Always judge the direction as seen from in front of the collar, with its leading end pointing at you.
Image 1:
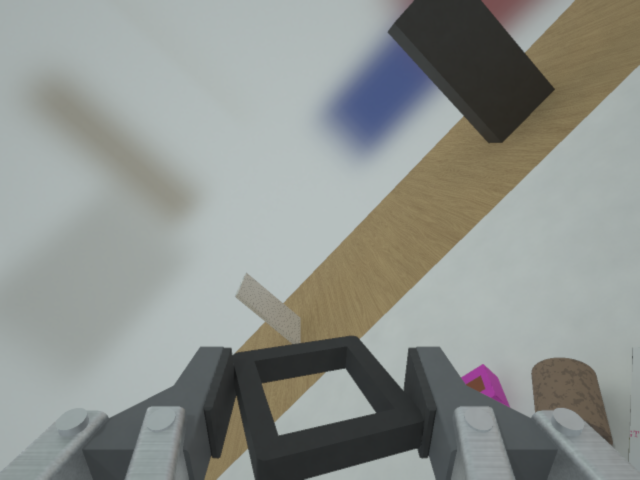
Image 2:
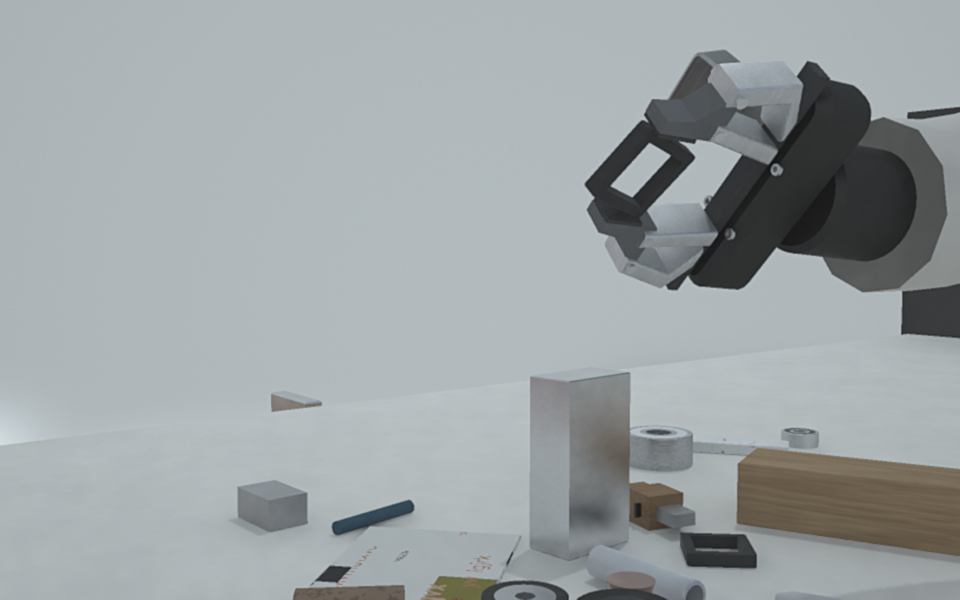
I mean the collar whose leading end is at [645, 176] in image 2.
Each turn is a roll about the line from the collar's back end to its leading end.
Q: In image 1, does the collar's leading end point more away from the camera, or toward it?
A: Away
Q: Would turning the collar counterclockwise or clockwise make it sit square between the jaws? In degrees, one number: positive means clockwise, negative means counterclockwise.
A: -20
